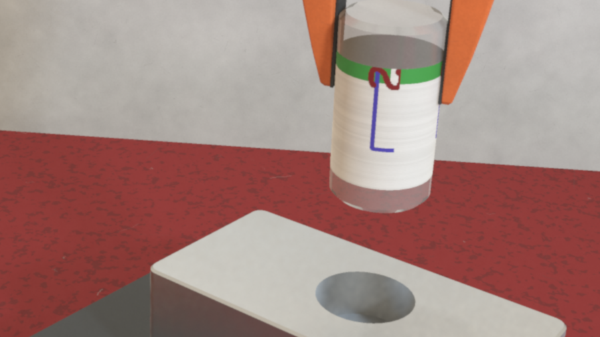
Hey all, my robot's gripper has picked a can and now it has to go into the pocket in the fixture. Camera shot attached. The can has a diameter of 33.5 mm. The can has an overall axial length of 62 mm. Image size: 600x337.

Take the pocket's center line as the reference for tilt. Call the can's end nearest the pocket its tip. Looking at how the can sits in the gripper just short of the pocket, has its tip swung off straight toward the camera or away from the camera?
Its tip has swung 3° away from the camera.
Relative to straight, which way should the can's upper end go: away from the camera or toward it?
Its upper end should go away from the camera.
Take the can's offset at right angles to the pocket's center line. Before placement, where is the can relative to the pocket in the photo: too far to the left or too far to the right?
It's too far to the right.
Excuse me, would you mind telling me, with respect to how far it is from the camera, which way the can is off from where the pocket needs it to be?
Too far from the camera
